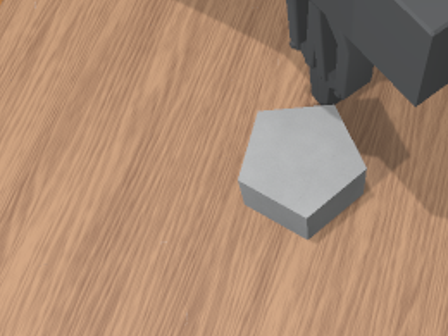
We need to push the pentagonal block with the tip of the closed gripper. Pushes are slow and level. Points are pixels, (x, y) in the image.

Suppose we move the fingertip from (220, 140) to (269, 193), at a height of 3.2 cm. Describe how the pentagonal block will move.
It slides, and turns counterclockwise by about 35° (seen from above).
